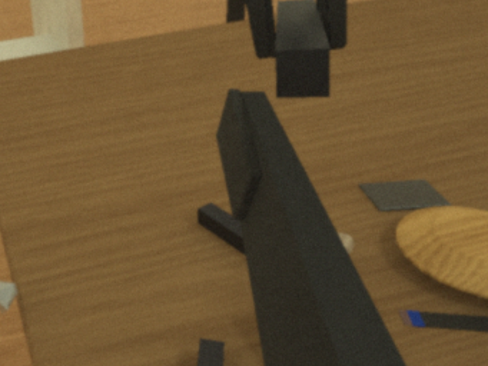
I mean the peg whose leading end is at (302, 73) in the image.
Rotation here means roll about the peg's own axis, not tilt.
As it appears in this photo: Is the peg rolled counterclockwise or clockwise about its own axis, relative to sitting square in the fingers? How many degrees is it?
5° clockwise
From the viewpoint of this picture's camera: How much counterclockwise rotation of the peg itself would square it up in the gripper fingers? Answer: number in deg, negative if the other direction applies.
5
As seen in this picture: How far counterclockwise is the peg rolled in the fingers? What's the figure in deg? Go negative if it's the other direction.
-5
